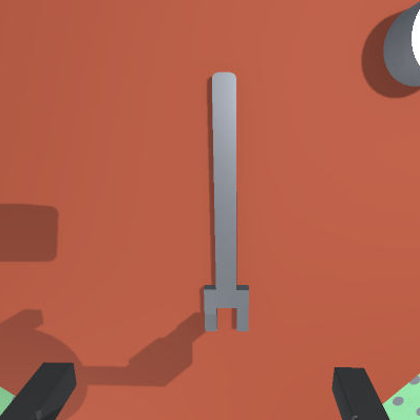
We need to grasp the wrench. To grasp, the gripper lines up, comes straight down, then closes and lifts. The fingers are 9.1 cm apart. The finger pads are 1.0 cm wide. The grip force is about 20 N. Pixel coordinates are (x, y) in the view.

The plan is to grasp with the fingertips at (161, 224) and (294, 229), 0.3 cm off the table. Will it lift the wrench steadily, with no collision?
Yes.
